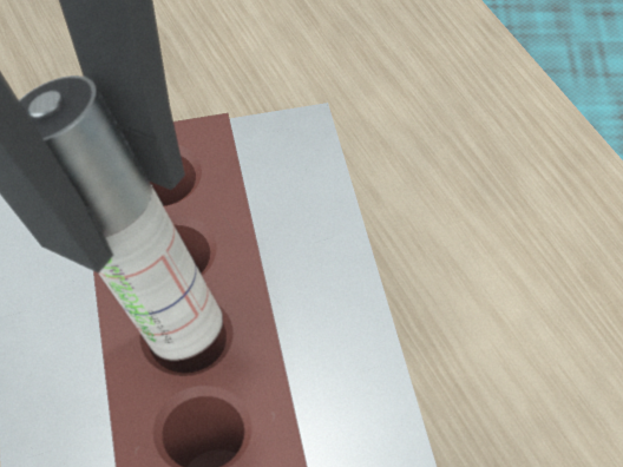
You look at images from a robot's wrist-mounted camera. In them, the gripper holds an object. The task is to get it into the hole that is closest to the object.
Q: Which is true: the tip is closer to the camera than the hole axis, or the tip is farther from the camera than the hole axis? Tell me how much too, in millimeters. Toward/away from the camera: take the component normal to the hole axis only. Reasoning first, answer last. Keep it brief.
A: Tip at (186, 329), hole at (186, 334)
Gap along the axis ≈ 5.1 mm
Pushed straight in, it lands at (189, 339)
Its miss has a component of 5.0 px closer to the camera
Scale that way ≈ 3.12 px/mm
Offset = 5.0 / 3.12 = 1.6 mm
Final answer: closer, 1.6 mm
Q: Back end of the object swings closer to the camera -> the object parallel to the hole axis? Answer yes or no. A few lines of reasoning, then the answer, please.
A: Tip at (186, 329)
50 mm back along its center line: (96, 185)
If it were straight, that would be at (154, 204)
The difference has a component of 38.5 px farther from the camera
At about 3.61 px/mm, that's 38.5 / 3.61 = 10.7 mm
Its back end leans asin(10.7 / 50) = 12° that way, so its tip points closer to the camera
Final answer: yes
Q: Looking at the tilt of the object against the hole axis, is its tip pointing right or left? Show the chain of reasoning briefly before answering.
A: Tip at (186, 329)
50 mm back along its center line: (96, 185)
If it were straight, that would be at (154, 204)
The difference has a component of 52.2 px left
At about 4.7 px/mm, that's 52.2 / 4.7 = 11.1 mm
Its back end leans asin(11.1 / 50) = 13° that way, so its tip points right
Final answer: right
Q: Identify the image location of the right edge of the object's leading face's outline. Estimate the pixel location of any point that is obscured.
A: (222, 314)
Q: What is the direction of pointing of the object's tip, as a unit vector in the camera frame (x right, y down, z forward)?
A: [0.29, 0.53, 0.80]
